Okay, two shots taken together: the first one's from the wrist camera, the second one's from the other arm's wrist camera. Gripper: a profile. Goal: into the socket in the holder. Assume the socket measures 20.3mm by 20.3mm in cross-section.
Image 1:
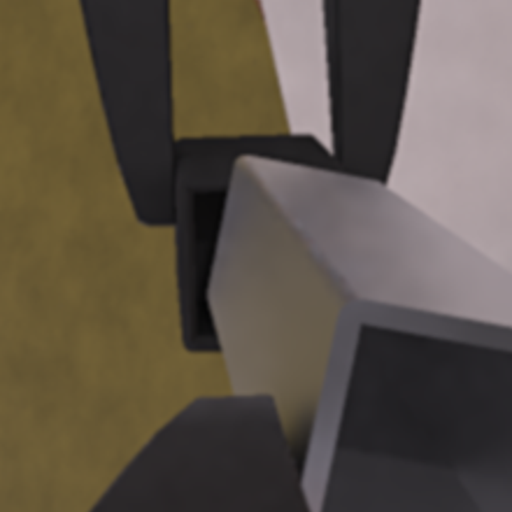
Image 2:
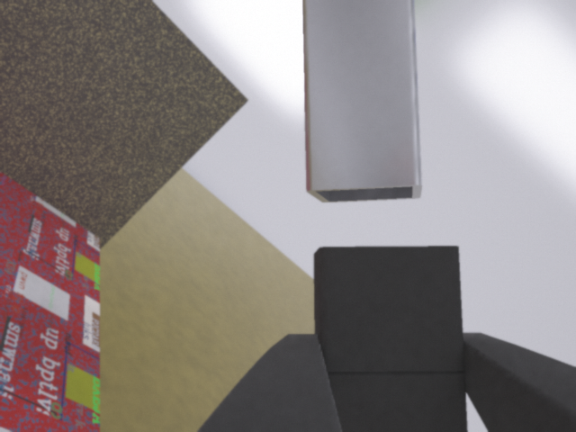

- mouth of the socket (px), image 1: (269, 263)
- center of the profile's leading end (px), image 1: (296, 243)
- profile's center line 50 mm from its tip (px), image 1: (361, 334)
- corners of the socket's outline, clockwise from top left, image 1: (193, 192), (341, 187), (343, 332), (197, 338)
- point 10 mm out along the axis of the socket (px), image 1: (275, 280)
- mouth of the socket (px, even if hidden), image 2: (378, 250)
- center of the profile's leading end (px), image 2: (366, 194)
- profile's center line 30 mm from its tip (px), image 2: (361, 41)
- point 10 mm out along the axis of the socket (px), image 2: (377, 200)
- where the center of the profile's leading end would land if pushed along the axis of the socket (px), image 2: (368, 249)
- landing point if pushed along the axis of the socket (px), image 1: (288, 227)
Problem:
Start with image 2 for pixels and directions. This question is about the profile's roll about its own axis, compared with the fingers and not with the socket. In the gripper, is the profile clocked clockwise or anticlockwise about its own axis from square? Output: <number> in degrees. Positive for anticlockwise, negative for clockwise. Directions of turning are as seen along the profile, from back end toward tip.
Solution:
-13
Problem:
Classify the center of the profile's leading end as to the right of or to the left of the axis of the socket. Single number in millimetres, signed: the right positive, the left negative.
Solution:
-1.9
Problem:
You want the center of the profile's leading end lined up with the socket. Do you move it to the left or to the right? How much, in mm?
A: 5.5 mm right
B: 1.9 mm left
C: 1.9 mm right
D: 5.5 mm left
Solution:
C
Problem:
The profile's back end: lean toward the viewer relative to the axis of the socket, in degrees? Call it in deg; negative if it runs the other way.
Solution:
2
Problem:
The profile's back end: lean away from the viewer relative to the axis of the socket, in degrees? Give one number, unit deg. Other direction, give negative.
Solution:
-2
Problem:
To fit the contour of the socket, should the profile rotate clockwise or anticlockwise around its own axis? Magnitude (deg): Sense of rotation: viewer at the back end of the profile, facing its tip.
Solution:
anticlockwise, 13°
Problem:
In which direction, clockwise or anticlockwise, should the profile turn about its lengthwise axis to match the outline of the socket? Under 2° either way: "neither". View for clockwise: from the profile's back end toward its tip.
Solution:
anticlockwise
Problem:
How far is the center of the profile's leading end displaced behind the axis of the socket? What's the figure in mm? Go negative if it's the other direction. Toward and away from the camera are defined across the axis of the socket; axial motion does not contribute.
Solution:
-5.2
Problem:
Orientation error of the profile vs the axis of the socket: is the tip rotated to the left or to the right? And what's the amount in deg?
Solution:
0°
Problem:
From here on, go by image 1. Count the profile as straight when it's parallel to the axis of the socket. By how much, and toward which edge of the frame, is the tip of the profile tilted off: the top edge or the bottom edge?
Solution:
2° toward the bottom edge
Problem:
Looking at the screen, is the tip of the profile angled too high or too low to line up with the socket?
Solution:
Too low
